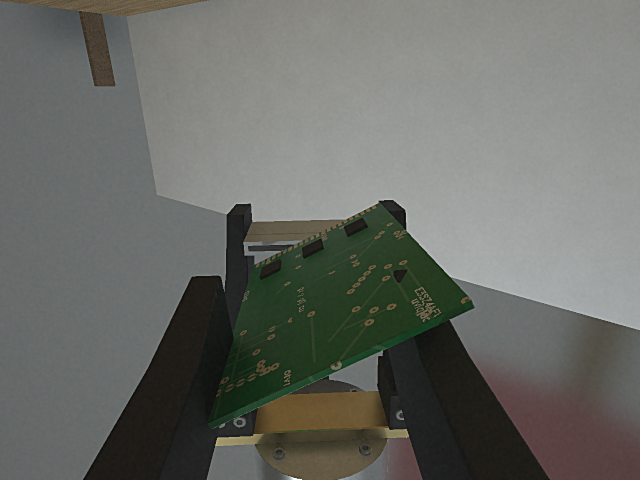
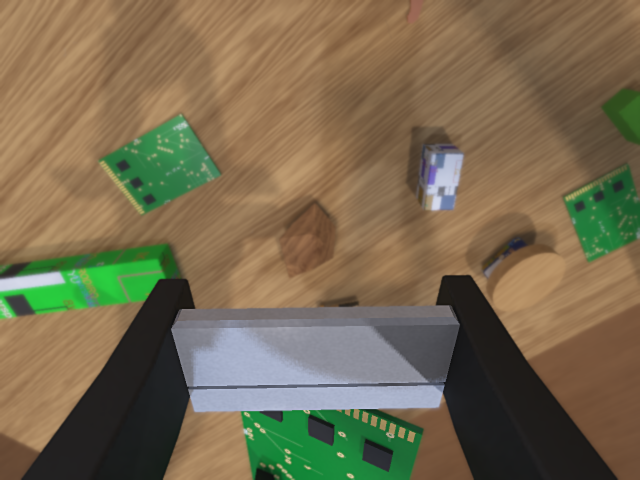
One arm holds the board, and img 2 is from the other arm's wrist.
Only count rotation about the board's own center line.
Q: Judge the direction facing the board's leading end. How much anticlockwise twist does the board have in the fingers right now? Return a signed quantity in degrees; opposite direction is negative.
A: -26
